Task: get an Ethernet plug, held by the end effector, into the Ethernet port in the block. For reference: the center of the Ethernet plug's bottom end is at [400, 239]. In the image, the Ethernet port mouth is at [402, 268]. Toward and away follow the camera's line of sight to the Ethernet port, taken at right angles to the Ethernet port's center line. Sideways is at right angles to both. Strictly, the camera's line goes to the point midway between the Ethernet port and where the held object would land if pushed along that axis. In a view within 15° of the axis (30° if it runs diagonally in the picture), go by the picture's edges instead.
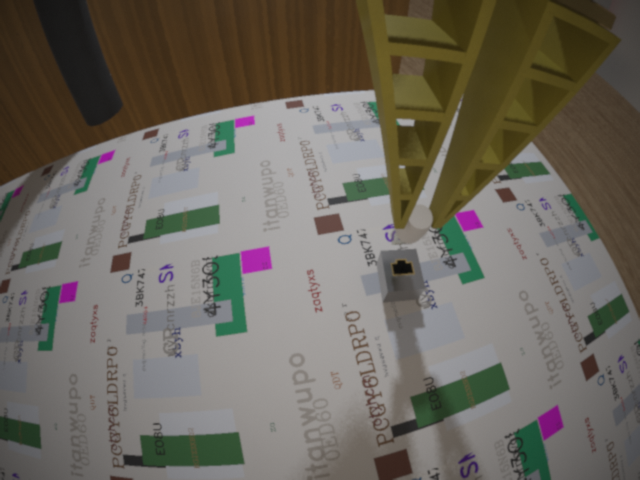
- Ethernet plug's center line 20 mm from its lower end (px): [411, 227]
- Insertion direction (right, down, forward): [0.01, 0.54, 0.84]
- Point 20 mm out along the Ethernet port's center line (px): [411, 251]
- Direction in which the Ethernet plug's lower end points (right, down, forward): [-0.02, 0.30, 0.95]
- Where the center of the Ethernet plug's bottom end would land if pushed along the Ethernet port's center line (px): [395, 253]
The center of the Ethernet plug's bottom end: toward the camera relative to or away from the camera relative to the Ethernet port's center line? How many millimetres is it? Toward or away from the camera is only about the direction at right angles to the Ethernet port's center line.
Away, 7.4 mm
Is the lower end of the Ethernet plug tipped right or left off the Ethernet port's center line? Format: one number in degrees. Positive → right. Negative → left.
-8.4
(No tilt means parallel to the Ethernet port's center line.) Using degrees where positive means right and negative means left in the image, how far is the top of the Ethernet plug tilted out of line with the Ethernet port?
8.4°
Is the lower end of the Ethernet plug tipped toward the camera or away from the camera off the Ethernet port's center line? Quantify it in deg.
Away, 12.9°
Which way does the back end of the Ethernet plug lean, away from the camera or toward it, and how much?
Toward the camera, 12.9 degrees.
